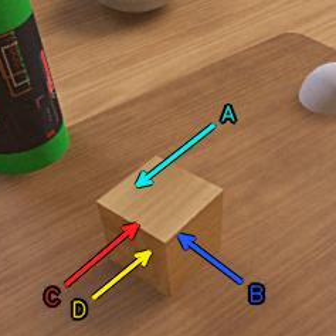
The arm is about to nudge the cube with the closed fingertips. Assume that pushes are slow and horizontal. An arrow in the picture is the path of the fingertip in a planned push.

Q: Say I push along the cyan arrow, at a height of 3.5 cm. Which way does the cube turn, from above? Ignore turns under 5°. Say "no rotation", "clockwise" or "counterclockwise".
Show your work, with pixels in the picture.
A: The push goes from (213, 125) to (138, 184).
In the picture, it goes mostly left.
The center of mass is at (163, 226). Projected to the push's height, it's at (161, 203).
The push's line passes above the center of mass.
Pushing left, above the center of mass, turns it counterclockwise.
Answer: counterclockwise
